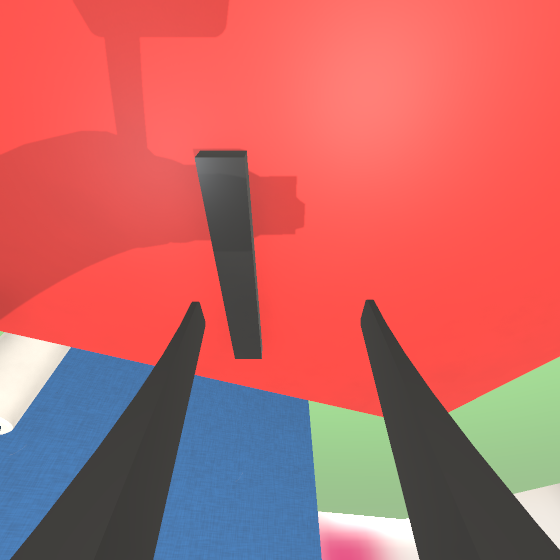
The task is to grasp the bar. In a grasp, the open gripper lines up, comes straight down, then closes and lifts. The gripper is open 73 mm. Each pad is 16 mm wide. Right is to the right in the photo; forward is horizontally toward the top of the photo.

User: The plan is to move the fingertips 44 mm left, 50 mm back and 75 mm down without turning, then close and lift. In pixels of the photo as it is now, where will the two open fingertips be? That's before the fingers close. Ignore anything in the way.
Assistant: (179, 285) and (271, 283)

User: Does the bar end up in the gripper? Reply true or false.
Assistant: true
